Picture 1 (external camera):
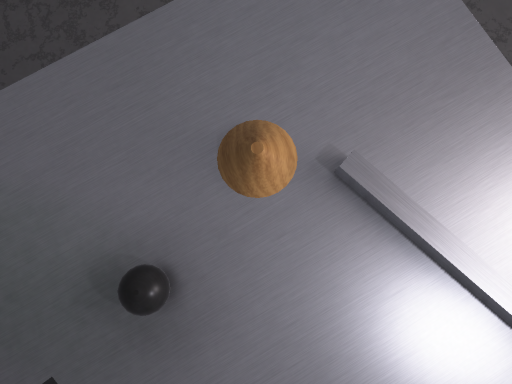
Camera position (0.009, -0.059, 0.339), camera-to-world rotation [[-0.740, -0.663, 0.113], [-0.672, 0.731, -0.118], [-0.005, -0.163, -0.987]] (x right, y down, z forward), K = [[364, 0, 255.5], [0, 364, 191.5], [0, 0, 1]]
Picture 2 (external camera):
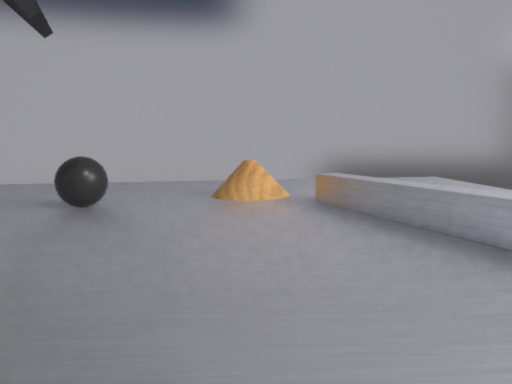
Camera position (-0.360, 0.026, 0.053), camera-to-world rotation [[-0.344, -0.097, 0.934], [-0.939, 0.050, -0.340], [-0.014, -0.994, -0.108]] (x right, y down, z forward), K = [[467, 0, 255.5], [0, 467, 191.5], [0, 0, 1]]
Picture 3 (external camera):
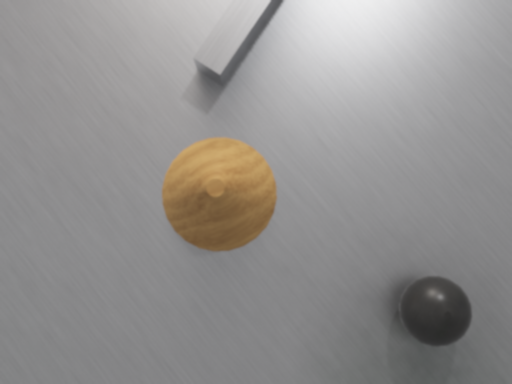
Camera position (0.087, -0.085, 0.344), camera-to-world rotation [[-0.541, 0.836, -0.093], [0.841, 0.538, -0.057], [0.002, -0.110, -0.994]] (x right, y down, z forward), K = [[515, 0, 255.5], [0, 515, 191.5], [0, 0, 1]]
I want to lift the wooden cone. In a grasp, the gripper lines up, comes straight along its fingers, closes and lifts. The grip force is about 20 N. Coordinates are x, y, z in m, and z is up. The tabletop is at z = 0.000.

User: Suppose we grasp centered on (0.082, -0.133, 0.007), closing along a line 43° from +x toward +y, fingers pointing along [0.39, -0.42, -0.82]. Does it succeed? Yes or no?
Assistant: No
